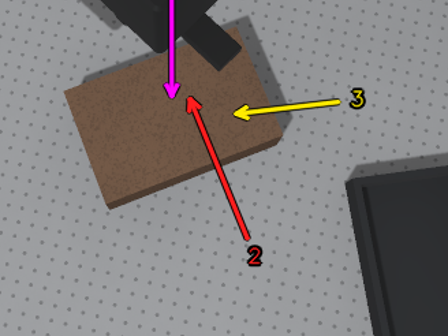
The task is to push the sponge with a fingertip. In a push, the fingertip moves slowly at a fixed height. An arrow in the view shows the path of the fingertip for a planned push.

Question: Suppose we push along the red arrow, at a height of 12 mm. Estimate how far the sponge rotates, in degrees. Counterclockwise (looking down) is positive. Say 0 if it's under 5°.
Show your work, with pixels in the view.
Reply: The push goes from [247, 238] to [190, 99].
In the view, it goes mostly up.
The center of mass is at [172, 118].
The push's line passes right of the center of mass.
Pushing up, right of the center of mass, turns it counterclockwise.
Answer: 30
